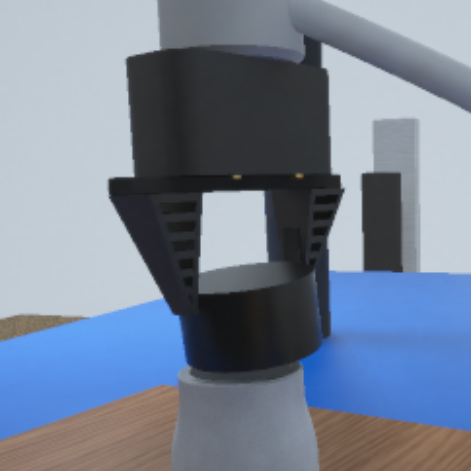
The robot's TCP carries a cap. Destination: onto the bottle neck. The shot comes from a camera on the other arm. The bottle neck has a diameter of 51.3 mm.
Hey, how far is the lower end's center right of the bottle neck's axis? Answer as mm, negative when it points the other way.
6.0
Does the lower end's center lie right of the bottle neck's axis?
yes
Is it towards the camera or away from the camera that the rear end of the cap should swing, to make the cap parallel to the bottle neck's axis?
away
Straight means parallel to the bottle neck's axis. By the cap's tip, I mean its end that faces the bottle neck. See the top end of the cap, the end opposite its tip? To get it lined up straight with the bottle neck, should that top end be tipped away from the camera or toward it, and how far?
Away from the camera, 4 degrees.
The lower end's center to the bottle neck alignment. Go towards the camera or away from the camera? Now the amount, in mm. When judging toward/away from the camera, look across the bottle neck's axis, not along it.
Unclear from this view: probably between 9.0 mm towards and 5.0 mm away. I'd look again from closer, or from another side.
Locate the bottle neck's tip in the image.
(241, 368)
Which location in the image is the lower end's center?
(255, 350)
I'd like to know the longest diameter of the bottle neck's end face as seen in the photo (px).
121 px
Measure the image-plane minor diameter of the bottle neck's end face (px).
29 px
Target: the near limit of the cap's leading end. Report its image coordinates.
(257, 371)
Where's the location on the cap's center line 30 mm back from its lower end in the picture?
(245, 278)
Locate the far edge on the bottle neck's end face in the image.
(241, 354)
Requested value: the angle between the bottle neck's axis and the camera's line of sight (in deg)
76°
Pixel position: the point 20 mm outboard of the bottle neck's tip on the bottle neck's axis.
(238, 320)
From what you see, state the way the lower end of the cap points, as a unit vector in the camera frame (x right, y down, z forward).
[0.10, 0.97, 0.23]
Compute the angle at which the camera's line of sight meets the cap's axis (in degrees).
74°
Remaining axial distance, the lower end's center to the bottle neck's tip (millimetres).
7.5 mm
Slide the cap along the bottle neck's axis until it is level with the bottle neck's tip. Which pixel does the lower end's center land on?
(255, 367)
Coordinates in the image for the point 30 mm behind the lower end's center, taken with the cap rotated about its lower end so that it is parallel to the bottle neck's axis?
(251, 277)
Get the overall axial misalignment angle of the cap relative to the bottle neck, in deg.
6°
